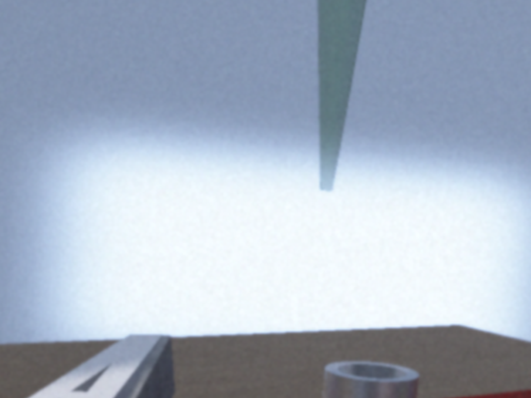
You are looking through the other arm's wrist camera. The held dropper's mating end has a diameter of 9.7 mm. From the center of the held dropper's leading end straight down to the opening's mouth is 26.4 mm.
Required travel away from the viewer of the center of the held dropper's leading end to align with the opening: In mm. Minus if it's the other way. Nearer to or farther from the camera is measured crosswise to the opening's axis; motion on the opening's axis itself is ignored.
-5.0
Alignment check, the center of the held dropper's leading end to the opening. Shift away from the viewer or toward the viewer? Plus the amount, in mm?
5.0 mm toward
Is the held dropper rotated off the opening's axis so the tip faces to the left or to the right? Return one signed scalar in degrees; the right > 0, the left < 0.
0
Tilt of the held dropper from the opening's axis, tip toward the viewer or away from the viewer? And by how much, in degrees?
1 degree away
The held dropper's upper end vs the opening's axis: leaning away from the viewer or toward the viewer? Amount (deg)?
1 degree toward
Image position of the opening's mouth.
(372, 371)
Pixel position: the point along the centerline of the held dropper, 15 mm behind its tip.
(334, 91)
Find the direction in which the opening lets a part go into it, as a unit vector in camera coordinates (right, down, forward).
[-0.09, 0.99, 0.10]
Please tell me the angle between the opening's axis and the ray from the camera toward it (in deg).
79
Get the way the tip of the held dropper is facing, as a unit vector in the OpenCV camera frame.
[-0.09, 0.99, 0.13]
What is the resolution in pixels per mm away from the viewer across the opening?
1.3
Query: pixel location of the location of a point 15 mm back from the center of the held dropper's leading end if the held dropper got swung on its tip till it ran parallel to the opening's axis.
(334, 91)
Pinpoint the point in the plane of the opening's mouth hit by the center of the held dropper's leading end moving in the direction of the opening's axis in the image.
(312, 360)
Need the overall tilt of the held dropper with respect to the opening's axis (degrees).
1
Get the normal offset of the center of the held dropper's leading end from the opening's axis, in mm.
10.5
